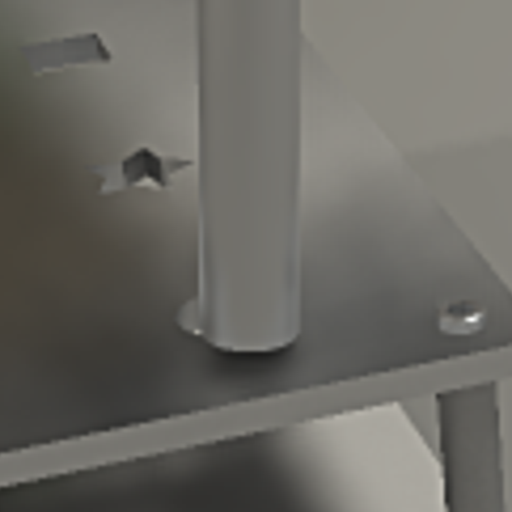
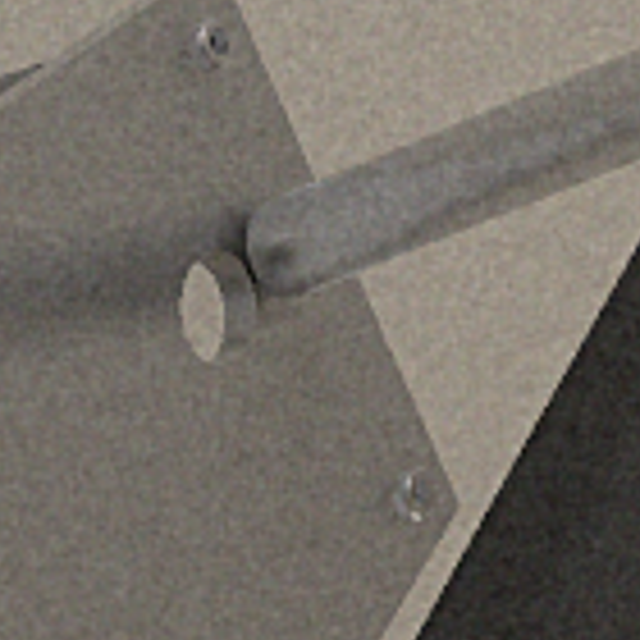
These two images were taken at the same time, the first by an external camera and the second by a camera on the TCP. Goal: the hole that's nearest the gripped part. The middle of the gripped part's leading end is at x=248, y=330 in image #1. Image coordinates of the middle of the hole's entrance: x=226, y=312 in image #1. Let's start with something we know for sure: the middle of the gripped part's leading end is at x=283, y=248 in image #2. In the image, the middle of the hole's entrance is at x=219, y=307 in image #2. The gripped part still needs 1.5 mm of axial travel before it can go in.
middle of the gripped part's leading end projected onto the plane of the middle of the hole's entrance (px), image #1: x=250, y=347
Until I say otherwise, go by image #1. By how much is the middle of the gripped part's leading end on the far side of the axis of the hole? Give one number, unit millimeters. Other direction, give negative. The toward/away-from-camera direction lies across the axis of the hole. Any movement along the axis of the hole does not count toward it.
-6.8
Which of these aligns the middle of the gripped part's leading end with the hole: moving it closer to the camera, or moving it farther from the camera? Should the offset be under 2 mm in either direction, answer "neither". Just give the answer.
farther
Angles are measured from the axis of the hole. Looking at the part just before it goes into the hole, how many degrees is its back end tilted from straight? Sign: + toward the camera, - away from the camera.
-2°
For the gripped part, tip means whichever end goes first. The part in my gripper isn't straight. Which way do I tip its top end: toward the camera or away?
Toward the camera.
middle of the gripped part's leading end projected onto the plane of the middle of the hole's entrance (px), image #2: x=267, y=253
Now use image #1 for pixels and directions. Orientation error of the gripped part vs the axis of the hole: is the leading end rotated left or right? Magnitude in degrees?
left, 6 degrees
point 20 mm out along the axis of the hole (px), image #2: x=456, y=242
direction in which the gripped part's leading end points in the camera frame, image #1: [-0.04, 0.85, 0.53]
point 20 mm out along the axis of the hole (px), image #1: x=198, y=83
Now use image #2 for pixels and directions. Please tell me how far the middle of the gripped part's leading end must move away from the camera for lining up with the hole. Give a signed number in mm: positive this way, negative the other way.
-6.3
